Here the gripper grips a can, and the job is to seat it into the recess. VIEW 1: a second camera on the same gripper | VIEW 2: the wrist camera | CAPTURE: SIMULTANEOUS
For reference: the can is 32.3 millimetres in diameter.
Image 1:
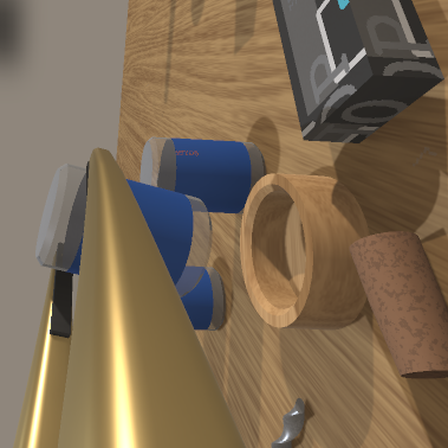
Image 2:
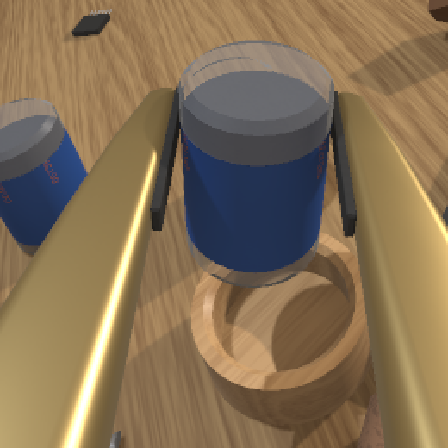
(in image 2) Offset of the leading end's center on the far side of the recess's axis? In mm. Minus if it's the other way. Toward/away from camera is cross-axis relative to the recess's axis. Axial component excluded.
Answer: -0.1
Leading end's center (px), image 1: x=190, y=247
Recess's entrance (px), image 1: x=270, y=247
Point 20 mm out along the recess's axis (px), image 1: x=209, y=244
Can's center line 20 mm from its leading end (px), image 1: x=132, y=233
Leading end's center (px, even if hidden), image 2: x=252, y=236
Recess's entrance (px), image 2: x=278, y=298
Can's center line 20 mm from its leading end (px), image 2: x=254, y=176
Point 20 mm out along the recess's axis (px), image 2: x=262, y=249
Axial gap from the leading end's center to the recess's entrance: 26.0 mm
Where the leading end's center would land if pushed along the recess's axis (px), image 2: x=273, y=300
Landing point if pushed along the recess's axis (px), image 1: x=269, y=251
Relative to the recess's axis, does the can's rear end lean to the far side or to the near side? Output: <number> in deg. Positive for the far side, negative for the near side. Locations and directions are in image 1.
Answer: -8.3
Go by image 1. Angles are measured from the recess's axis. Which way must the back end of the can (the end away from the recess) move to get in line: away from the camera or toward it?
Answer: Away from the camera
